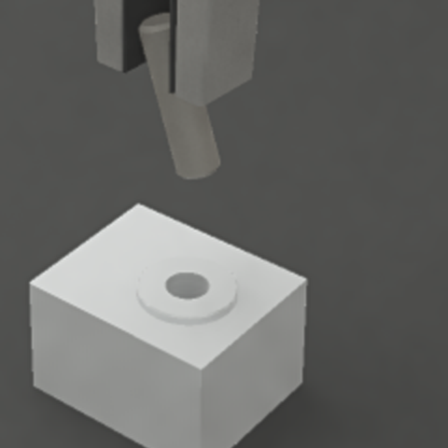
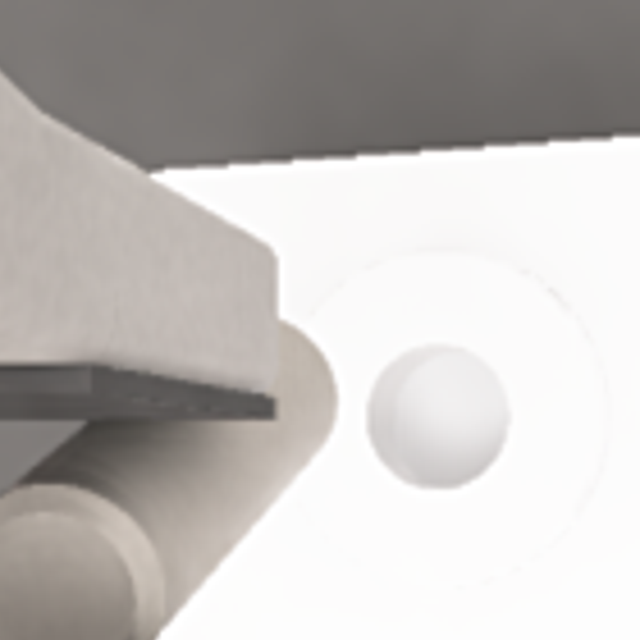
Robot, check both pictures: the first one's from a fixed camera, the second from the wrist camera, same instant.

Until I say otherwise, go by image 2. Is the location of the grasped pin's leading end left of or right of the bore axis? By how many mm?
3.8 mm left
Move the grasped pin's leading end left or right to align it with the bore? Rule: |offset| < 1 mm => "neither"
Right
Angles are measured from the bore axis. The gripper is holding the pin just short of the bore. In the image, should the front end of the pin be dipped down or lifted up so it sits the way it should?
down
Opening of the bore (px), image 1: (187, 285)
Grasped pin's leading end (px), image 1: (199, 171)
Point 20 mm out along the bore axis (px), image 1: (187, 213)
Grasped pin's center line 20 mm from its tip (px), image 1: (178, 89)
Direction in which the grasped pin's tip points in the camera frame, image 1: [0.26, 0.93, 0.25]
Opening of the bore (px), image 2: (437, 417)
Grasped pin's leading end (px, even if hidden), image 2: (260, 391)
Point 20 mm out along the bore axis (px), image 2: (364, 402)
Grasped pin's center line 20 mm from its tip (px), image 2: (158, 490)
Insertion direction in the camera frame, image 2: [0.12, -0.02, 0.99]
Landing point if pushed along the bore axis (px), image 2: (383, 415)
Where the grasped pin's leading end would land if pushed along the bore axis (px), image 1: (198, 278)
